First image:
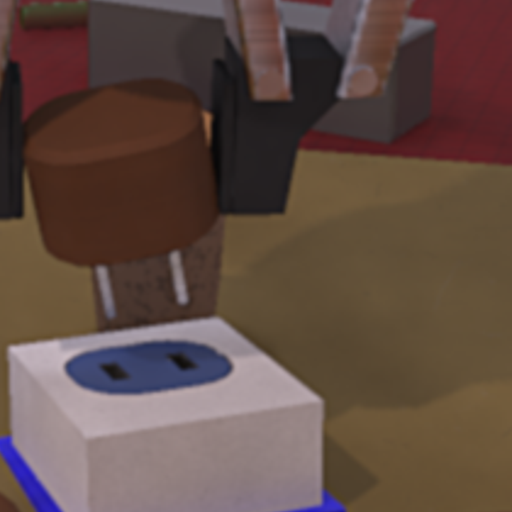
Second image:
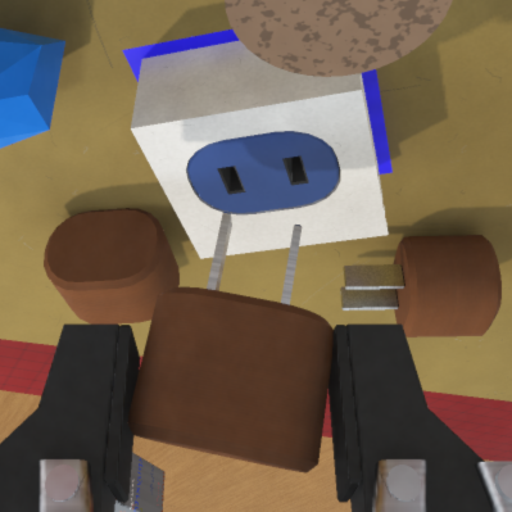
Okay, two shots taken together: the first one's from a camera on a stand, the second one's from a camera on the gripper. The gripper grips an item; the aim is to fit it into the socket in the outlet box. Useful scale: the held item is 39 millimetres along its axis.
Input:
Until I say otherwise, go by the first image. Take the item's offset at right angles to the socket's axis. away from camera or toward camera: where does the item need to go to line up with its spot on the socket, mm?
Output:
toward camera, 0.9 mm
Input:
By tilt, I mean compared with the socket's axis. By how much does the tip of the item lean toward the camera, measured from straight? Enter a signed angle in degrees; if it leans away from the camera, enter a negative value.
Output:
-17°
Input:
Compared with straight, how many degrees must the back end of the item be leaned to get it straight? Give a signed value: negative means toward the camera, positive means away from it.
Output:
+17°
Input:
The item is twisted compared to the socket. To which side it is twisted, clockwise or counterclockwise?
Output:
Clockwise
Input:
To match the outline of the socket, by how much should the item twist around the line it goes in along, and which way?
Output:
Anticlockwise, 15°.
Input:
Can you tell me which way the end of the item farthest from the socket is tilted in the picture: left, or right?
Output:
Left
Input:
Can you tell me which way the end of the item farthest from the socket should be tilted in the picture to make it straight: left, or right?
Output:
Right
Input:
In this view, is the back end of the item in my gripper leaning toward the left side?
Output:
Yes
